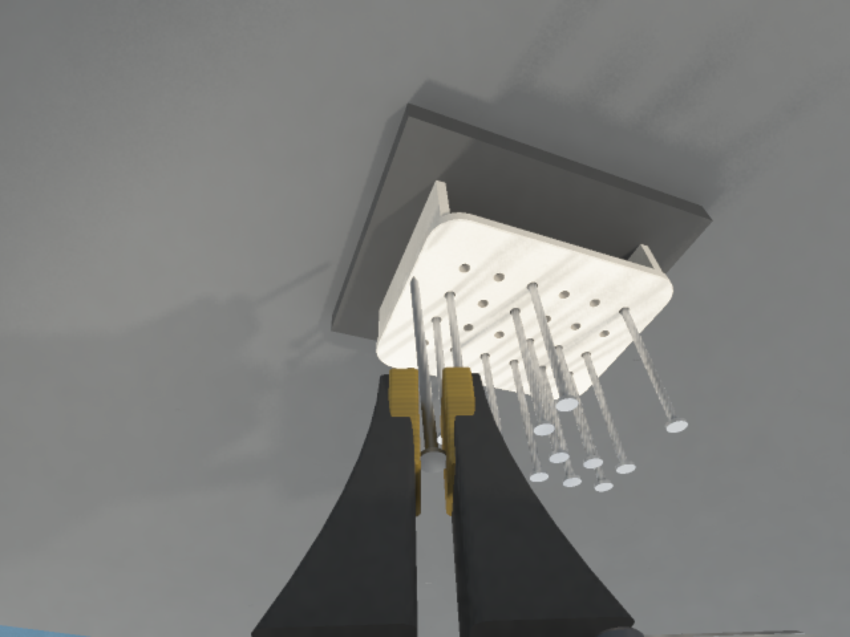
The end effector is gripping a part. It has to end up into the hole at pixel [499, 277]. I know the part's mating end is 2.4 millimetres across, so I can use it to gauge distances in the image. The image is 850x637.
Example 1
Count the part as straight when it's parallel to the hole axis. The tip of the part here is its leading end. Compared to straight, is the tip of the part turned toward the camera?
No
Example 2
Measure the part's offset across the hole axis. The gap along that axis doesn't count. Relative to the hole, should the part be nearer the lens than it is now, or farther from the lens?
Farther
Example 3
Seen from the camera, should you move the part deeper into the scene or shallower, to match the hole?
Deeper
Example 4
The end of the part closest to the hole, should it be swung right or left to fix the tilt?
It should be swung right.
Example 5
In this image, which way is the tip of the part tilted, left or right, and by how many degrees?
Left, 3 degrees
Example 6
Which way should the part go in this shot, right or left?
It should go right.
